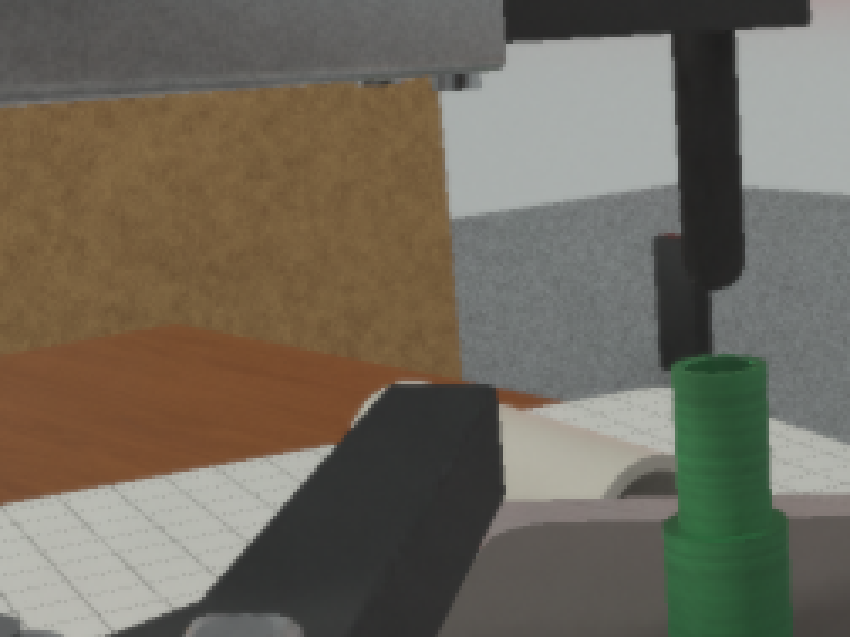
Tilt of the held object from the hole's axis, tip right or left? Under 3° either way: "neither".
neither
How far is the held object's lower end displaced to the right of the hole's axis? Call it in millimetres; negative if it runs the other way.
0.0
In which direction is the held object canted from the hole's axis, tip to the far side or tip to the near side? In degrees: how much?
0°
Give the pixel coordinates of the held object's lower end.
[715, 289]
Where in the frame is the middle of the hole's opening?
[718, 364]
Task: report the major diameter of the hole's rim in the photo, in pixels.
70
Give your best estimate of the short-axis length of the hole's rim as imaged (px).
15
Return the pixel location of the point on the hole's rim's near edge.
[719, 372]
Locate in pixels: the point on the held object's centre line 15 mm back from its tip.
[709, 166]
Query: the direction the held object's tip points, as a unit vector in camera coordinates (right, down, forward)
[0.03, 0.97, 0.22]
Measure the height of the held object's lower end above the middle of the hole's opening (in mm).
9.4
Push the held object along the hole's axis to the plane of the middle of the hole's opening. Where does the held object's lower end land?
[718, 364]
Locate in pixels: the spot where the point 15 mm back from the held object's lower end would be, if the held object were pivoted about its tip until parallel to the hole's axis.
[710, 166]
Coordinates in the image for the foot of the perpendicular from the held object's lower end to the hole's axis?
[715, 289]
